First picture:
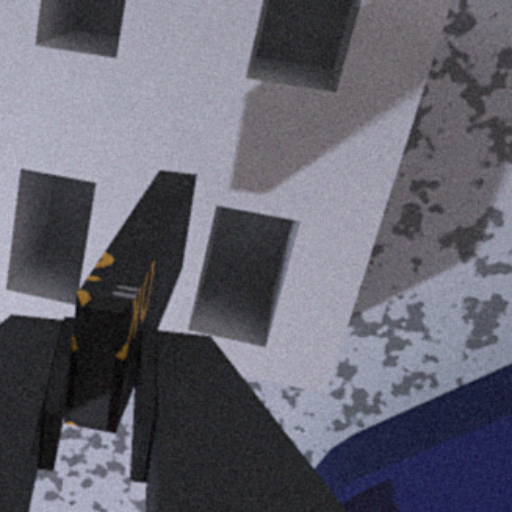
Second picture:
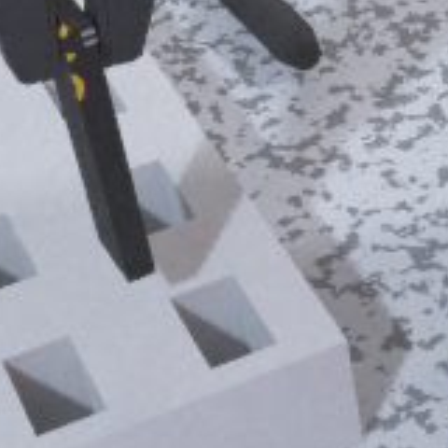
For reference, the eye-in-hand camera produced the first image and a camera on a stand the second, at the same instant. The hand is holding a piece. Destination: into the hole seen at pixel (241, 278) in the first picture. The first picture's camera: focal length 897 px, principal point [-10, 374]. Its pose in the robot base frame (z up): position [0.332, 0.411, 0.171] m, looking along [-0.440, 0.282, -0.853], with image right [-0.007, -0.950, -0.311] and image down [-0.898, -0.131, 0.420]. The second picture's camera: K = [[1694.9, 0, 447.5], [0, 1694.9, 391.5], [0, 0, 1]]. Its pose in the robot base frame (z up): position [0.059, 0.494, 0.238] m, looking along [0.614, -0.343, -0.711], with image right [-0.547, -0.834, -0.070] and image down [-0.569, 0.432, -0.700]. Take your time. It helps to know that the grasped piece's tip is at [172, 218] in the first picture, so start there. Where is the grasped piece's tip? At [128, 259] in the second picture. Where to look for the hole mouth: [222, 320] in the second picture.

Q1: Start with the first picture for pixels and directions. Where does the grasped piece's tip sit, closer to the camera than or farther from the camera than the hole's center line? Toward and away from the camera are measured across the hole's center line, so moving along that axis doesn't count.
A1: Closer
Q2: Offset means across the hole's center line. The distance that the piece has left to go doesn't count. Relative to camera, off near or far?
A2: Near
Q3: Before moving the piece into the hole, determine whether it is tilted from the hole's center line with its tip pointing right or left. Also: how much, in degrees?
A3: 0.0 degrees
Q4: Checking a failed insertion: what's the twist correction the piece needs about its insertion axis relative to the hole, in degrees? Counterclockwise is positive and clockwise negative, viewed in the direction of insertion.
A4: -3.2°
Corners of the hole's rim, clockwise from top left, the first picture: [216, 205], [300, 221], [265, 347], [187, 330]
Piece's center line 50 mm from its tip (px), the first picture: [103, 352]
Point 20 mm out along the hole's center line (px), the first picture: [231, 323]
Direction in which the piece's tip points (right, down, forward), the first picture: [0.31, -0.42, 0.85]
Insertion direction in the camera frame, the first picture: [0.31, -0.42, 0.85]
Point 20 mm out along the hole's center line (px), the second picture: [203, 237]
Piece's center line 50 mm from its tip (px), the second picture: [64, 24]
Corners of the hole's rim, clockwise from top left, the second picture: [168, 298], [233, 274], [277, 343], [210, 369]
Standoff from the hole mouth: 12.1 mm
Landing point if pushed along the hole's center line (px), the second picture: [141, 308]
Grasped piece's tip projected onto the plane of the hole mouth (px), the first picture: [182, 198]
